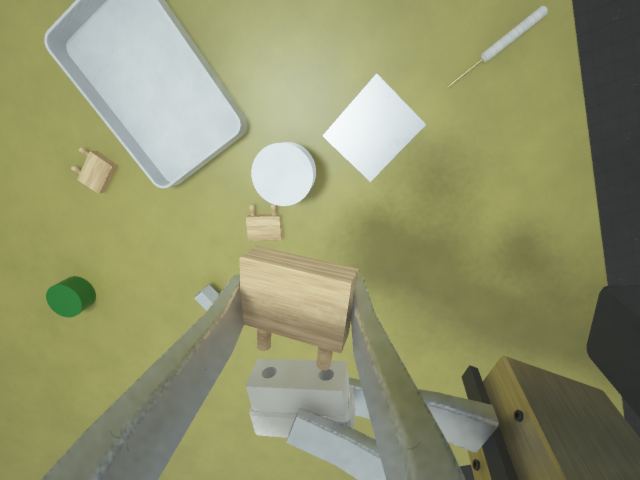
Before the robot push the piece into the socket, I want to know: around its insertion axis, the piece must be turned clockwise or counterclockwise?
Counterclockwise
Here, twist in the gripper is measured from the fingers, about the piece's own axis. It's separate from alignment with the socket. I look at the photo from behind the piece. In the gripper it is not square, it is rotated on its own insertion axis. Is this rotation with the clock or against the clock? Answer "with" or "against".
with
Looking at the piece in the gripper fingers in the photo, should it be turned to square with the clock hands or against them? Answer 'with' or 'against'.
against
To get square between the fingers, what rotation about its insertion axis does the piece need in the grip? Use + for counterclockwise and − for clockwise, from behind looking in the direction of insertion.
16°
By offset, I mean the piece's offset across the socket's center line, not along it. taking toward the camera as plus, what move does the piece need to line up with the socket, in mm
-6.2 mm
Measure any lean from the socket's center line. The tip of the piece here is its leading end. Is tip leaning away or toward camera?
away
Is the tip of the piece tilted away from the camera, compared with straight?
Yes
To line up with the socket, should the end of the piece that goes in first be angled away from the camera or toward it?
toward
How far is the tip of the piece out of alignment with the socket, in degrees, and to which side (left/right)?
11 degrees, left
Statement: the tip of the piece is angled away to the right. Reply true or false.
false
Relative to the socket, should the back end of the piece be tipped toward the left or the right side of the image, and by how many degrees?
Toward the left side, 11 degrees
